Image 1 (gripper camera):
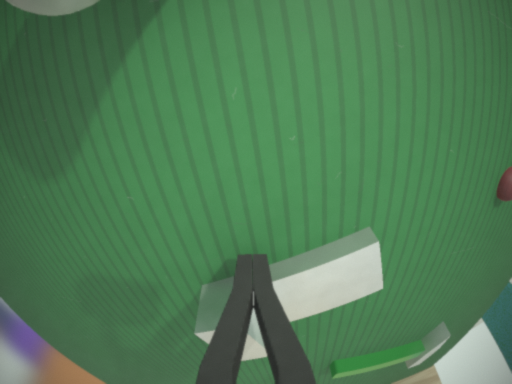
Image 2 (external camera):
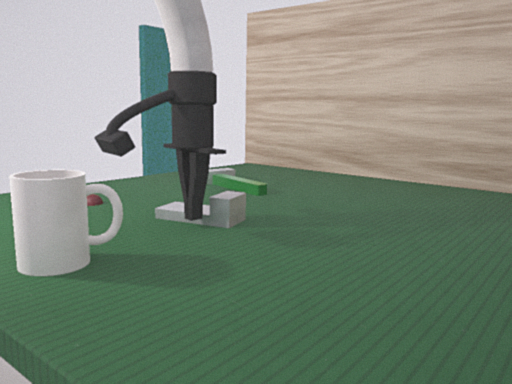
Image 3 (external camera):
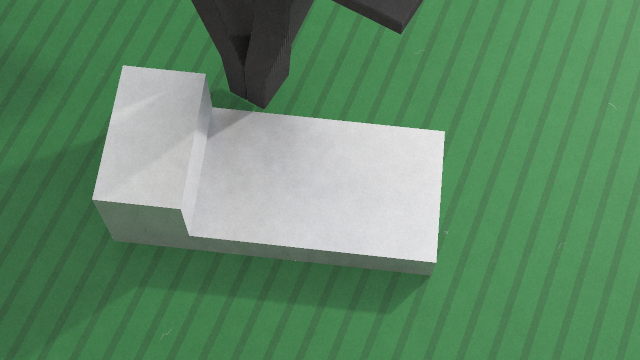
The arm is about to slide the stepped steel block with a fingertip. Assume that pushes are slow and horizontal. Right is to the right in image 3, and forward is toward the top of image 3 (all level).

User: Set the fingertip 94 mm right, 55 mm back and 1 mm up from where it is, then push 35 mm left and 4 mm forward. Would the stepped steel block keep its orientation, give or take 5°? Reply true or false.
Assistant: true
